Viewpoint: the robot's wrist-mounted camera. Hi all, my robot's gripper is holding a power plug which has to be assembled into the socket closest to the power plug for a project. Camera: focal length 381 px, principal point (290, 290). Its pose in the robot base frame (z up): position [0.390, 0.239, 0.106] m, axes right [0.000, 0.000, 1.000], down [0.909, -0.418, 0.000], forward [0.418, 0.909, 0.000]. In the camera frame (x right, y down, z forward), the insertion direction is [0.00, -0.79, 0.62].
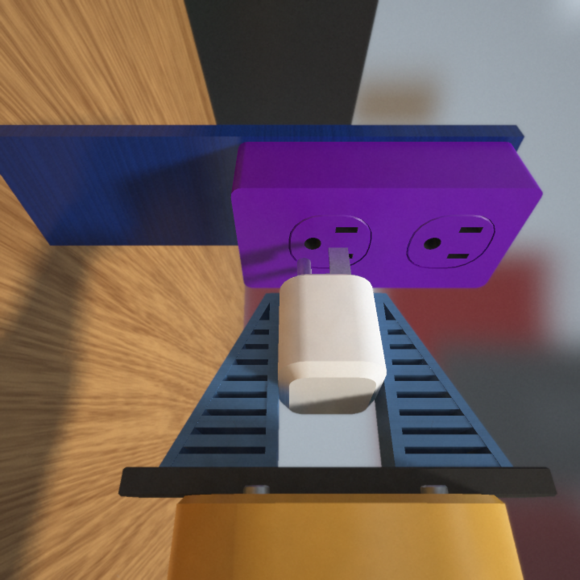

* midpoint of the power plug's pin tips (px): (320, 261)
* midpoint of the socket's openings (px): (329, 243)
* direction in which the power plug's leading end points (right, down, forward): [0.00, -0.79, 0.62]
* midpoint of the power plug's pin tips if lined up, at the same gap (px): (330, 256)
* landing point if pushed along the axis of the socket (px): (320, 248)
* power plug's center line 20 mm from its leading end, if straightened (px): (324, 309)
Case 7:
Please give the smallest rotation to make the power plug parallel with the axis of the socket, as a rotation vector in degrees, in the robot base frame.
[0, 0, 0]
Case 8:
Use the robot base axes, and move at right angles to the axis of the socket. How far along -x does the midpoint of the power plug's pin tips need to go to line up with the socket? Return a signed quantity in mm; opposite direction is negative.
2
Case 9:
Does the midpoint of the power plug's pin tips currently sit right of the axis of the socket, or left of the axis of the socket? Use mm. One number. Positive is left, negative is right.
3
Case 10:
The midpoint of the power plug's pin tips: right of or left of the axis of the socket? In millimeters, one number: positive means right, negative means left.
-3
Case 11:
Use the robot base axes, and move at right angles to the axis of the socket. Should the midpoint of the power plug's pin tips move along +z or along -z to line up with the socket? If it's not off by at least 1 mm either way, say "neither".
+z
